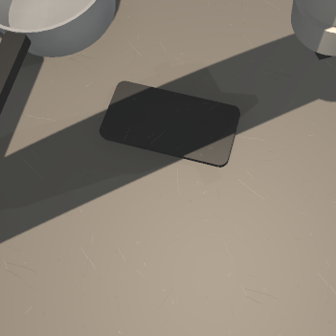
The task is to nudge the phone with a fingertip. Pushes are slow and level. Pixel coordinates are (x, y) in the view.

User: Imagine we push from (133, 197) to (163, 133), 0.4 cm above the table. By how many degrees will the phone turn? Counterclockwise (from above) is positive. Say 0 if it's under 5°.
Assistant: 0
